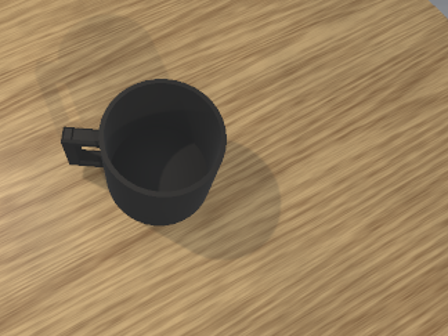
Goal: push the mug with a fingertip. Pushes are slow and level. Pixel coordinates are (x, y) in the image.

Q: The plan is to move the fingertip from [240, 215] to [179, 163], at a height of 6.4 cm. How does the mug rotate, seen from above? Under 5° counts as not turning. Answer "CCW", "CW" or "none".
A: none
